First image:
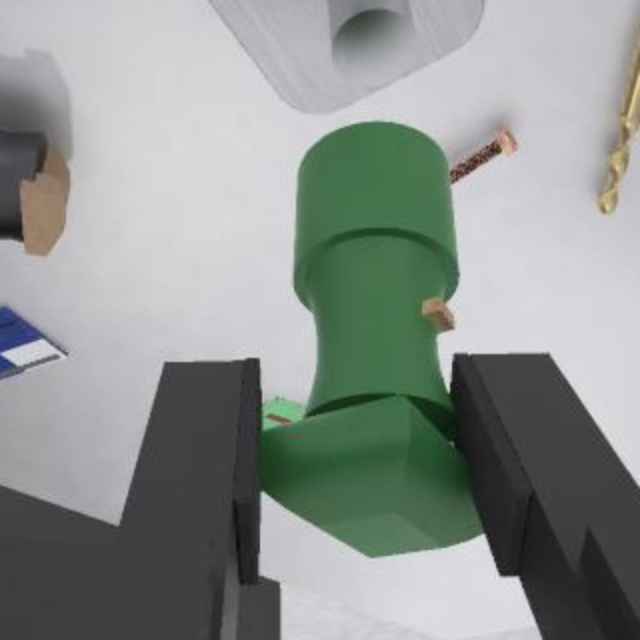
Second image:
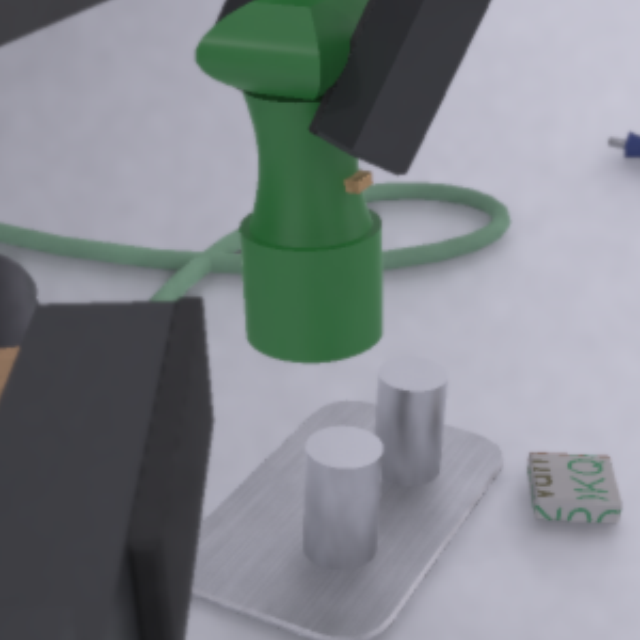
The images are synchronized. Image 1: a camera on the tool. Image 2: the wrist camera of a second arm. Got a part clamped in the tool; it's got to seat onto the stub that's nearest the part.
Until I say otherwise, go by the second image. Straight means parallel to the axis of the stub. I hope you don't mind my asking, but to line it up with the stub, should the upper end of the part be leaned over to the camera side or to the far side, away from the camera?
Camera side
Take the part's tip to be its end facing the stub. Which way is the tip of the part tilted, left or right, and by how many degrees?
Right, 3.7 degrees
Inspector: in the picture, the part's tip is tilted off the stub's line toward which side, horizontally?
Right
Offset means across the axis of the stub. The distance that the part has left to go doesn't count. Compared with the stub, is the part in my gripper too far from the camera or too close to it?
It's too close to the camera.
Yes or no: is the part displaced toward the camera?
Yes
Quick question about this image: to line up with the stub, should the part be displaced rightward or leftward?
It should be displaced rightward.
